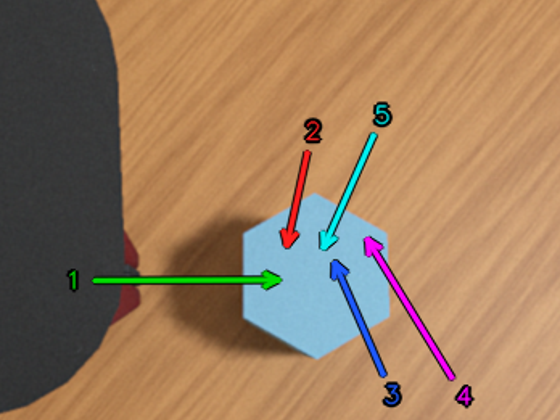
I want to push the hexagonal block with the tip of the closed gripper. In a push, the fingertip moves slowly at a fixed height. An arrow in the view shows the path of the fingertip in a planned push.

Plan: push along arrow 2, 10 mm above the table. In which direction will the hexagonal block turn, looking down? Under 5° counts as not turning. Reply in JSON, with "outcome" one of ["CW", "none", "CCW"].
{"outcome": "CCW"}
